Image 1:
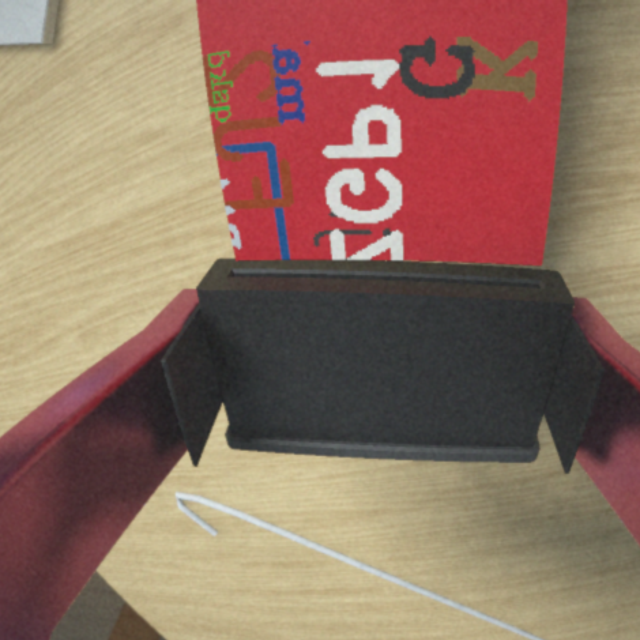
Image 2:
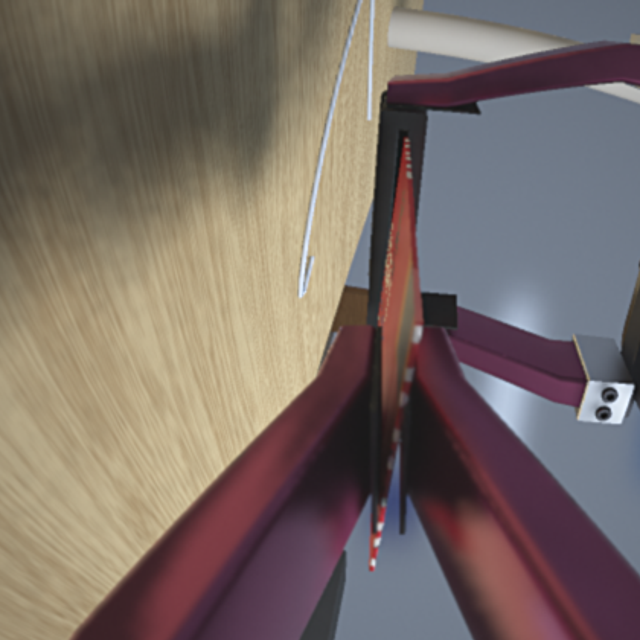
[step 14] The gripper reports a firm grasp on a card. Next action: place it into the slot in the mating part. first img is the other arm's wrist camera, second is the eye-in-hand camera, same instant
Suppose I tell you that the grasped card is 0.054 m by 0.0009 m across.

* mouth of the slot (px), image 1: (384, 275)
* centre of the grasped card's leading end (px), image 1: (383, 259)
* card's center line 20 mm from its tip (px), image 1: (379, 145)
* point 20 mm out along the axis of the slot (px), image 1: (387, 163)
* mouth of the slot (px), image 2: (394, 228)
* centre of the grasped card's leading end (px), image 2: (392, 232)
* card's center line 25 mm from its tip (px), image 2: (391, 275)
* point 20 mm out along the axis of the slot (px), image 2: (392, 256)
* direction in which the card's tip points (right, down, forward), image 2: [-0.01, -0.66, 0.75]
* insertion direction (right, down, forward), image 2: [0.00, -0.62, 0.79]
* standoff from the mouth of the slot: 2.9 mm
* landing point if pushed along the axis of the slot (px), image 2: (392, 228)
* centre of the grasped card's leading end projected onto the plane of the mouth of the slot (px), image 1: (383, 274)

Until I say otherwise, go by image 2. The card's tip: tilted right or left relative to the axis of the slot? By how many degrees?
1° left

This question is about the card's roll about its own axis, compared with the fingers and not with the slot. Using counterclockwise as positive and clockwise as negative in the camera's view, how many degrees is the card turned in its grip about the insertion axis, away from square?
-7°

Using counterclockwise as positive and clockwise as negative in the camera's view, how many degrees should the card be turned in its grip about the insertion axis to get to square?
+7°

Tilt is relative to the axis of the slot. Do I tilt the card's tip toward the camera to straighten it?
No.

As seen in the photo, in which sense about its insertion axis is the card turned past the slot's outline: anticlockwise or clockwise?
clockwise

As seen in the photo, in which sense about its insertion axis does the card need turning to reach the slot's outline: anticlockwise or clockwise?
anticlockwise
